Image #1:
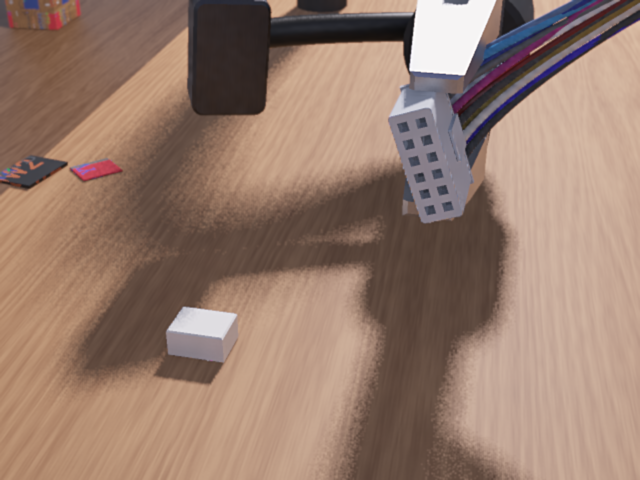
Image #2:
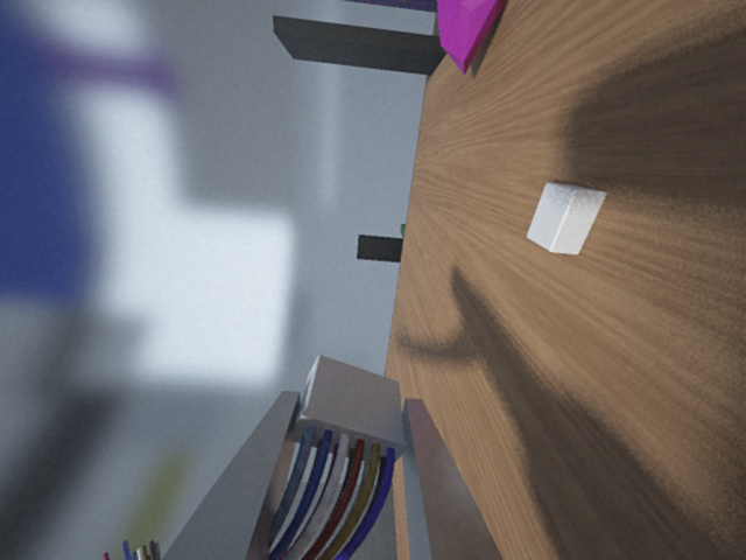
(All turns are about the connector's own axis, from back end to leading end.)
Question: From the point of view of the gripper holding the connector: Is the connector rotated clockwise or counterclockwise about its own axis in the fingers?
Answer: clockwise
